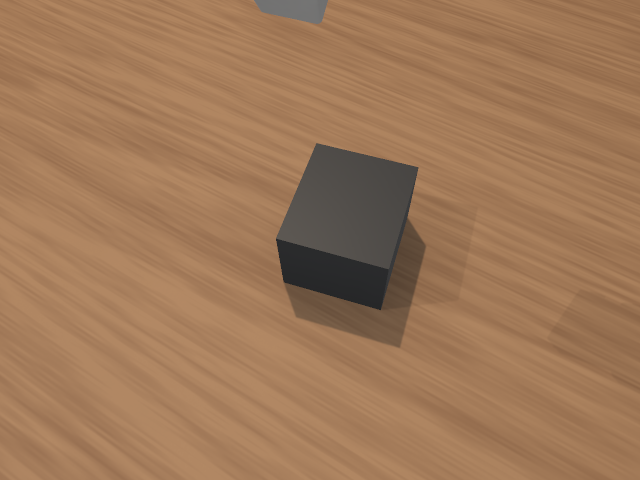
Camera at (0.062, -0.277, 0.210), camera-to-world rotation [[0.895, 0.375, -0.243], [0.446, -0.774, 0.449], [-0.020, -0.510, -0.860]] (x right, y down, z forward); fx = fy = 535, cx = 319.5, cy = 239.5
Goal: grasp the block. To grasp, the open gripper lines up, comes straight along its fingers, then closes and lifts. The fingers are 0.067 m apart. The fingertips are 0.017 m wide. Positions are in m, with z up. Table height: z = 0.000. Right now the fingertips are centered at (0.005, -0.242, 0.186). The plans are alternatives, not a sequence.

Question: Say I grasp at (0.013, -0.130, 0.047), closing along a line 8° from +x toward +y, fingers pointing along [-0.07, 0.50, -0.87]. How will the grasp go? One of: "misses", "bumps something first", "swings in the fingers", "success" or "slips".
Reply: misses

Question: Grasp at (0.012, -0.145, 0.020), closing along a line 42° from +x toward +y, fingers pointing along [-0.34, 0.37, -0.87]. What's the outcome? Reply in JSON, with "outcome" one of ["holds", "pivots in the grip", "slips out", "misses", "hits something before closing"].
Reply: {"outcome": "hits something before closing"}

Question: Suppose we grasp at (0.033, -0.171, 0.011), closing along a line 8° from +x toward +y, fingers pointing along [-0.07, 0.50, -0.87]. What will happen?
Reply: A finger hits the block on the way in.
